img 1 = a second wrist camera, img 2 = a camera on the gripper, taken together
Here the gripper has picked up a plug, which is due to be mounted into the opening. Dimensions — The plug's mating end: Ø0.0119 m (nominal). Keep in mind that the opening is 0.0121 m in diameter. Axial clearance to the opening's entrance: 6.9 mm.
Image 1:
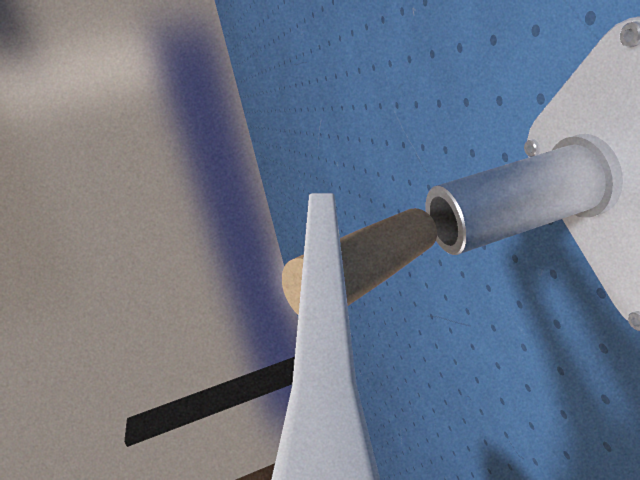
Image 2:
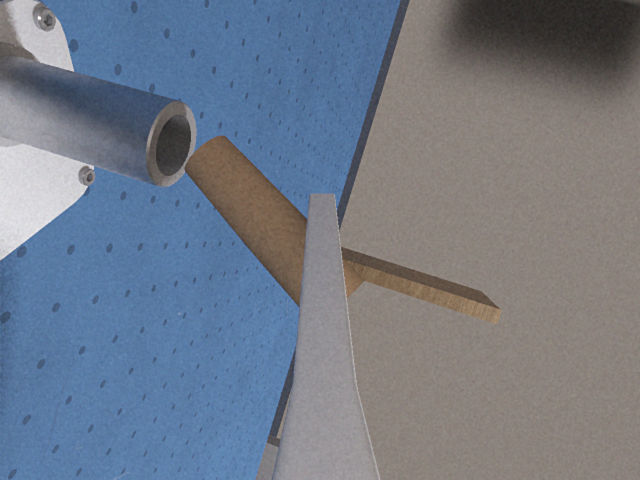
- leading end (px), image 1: [417, 229]
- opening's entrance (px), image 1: [443, 221]
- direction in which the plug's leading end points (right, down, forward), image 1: [0.66, -0.31, 0.68]
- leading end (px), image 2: [206, 154]
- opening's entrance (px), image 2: [174, 145]
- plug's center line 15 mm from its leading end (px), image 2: [258, 212]
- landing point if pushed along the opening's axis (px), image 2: [174, 145]
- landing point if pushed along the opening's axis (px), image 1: [443, 221]

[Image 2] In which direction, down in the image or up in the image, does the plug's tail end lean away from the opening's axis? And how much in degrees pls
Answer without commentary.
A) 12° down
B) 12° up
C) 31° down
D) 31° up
C

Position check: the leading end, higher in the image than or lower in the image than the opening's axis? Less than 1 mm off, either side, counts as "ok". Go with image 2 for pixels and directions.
ok

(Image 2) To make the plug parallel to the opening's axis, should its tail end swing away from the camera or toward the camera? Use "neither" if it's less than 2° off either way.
toward

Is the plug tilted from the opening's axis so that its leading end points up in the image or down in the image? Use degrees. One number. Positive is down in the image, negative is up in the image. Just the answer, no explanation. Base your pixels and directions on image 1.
-7

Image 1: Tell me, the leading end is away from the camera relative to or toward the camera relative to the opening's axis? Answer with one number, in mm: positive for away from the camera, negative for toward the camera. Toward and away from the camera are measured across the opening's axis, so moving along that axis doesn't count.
0.1

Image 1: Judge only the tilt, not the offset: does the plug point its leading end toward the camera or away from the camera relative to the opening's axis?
away
